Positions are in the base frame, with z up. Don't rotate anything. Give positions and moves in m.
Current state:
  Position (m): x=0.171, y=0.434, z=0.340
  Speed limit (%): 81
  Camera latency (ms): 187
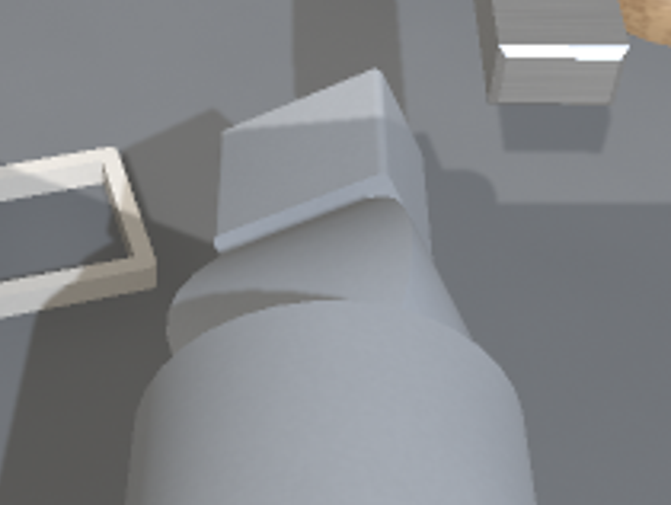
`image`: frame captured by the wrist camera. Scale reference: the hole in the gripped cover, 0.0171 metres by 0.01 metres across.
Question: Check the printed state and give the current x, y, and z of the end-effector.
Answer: x=0.171, y=0.434, z=0.340
